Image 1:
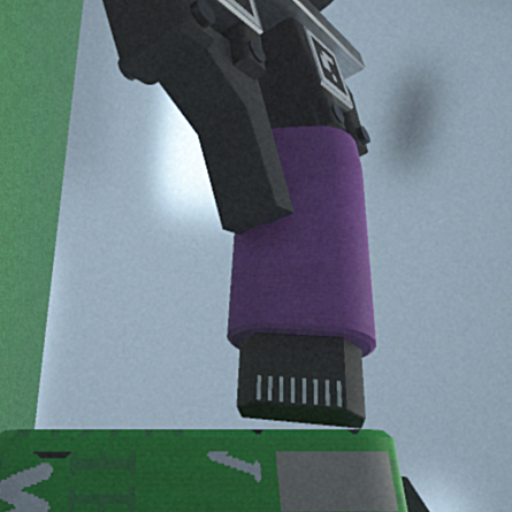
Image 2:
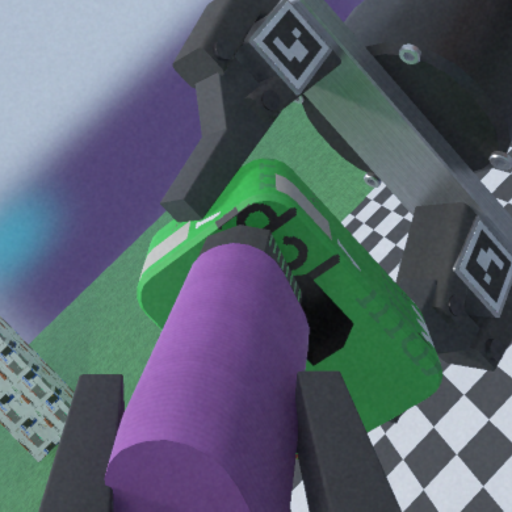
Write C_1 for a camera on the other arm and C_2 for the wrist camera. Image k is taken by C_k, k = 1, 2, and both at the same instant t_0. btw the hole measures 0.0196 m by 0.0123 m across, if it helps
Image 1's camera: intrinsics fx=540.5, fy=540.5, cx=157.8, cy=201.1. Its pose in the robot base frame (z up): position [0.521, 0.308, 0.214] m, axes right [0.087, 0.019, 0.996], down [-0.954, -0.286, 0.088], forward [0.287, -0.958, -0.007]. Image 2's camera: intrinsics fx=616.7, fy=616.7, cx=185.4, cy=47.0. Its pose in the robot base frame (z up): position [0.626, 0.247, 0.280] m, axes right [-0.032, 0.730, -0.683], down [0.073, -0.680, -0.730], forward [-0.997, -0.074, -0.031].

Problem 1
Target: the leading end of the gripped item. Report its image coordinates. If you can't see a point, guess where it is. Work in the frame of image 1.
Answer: (299, 415)
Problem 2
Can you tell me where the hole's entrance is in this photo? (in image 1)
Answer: (203, 436)
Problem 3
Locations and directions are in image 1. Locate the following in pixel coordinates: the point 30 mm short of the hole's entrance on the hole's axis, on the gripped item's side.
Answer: (196, 250)
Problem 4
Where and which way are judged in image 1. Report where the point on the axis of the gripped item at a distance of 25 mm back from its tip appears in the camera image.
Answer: (298, 266)
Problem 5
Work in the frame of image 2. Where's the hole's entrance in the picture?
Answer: (305, 315)
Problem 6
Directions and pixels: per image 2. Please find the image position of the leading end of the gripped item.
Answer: (257, 270)
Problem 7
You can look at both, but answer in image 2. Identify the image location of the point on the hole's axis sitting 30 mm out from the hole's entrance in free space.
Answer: (320, 456)
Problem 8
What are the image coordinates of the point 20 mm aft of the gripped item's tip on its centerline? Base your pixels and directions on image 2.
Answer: (238, 341)
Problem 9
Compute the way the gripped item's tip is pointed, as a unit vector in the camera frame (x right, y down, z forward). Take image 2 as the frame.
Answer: [0.26, -0.21, 0.94]
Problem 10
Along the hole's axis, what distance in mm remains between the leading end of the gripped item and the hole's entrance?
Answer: 2.8 mm
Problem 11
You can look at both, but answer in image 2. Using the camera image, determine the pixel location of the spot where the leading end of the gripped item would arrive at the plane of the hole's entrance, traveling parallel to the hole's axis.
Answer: (257, 261)
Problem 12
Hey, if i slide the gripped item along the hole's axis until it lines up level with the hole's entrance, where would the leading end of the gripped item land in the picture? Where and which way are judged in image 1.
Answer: (301, 435)
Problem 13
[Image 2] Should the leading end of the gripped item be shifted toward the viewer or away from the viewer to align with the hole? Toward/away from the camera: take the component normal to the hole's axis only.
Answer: Away
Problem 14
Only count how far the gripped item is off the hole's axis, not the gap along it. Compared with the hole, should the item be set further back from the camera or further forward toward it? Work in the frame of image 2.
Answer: Further back
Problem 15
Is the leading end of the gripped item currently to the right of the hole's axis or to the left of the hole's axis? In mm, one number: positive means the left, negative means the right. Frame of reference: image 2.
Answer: 8.4
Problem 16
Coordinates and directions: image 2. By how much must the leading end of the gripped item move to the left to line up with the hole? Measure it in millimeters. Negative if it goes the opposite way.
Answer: -8.4
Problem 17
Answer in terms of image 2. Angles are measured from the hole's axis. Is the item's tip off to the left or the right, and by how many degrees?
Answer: The right, 8.3°
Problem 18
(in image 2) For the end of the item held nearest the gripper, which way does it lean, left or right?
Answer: left
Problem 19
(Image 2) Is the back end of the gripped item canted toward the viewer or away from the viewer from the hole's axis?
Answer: Toward
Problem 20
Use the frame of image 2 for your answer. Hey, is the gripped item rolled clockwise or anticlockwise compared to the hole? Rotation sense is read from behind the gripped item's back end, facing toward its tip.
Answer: Clockwise
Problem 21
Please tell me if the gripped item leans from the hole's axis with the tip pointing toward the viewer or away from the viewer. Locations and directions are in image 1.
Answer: Toward
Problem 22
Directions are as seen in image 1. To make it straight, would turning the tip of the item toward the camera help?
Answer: No
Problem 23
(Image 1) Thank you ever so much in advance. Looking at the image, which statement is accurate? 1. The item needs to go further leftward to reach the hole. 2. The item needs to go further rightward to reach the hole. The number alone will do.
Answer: 1
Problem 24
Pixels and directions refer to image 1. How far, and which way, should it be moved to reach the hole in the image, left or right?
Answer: 14.5 mm left
